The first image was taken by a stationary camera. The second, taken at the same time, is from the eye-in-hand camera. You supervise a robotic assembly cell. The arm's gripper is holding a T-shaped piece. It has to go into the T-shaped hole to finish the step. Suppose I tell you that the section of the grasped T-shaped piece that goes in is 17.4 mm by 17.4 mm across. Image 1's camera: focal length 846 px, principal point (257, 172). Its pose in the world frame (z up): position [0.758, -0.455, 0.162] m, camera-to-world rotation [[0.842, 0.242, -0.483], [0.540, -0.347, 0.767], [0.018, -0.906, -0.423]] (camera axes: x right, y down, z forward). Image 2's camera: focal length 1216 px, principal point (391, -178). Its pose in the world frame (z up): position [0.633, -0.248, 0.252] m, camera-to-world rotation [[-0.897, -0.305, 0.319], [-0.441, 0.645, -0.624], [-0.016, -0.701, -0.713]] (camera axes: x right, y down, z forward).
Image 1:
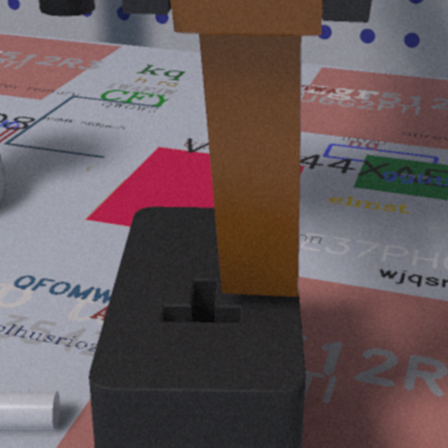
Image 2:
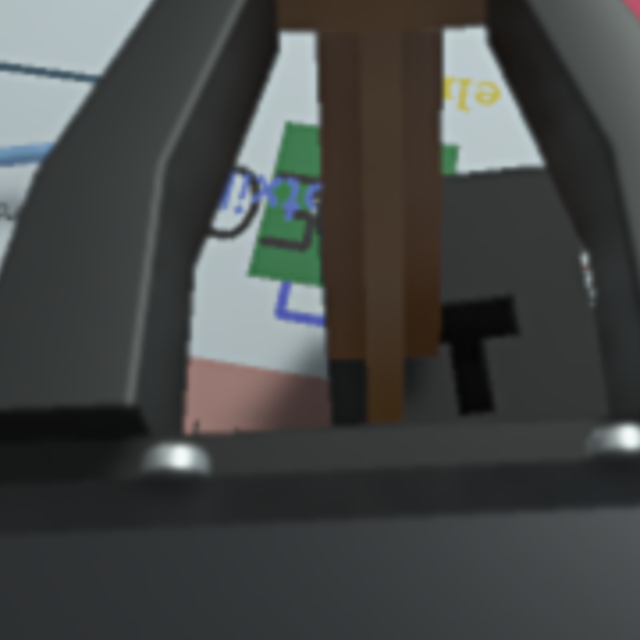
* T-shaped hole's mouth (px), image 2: (467, 356)
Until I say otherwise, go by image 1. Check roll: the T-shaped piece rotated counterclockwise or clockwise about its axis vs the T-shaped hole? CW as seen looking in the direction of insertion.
clockwise
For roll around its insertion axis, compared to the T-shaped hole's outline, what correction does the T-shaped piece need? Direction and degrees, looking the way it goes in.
Counterclockwise 4°
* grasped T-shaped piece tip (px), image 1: (262, 265)
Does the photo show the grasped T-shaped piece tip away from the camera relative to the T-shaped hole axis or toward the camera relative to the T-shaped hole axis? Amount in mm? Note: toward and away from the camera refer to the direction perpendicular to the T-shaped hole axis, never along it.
away, 3.3 mm
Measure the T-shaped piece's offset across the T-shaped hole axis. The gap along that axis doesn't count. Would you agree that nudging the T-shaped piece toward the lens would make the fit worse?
No
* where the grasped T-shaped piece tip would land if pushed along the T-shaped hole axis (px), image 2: (385, 389)
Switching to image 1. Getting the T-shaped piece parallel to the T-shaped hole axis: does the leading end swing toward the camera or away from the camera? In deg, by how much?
toward, 19°
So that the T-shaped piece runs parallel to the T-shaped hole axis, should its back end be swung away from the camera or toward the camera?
away
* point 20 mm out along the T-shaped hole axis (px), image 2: (471, 304)
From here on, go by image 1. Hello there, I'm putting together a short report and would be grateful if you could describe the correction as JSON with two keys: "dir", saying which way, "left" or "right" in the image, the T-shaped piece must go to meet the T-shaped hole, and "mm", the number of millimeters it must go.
{"dir": "left", "mm": 13.9}
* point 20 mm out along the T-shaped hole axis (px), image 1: (202, 224)
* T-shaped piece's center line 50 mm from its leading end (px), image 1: (256, 99)
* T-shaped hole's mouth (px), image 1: (203, 299)
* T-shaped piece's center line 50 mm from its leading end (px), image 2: (381, 118)
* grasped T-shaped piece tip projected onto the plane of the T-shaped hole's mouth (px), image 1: (262, 291)
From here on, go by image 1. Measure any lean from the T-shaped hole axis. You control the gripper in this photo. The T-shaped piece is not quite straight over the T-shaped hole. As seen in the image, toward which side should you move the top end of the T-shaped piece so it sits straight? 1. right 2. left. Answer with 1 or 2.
1
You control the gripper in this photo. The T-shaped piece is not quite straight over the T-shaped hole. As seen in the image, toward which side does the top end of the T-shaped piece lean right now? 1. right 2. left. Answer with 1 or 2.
2
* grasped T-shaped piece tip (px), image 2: (384, 372)
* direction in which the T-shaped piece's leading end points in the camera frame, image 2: [0.01, 0.89, 0.45]
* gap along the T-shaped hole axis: 7.3 mm
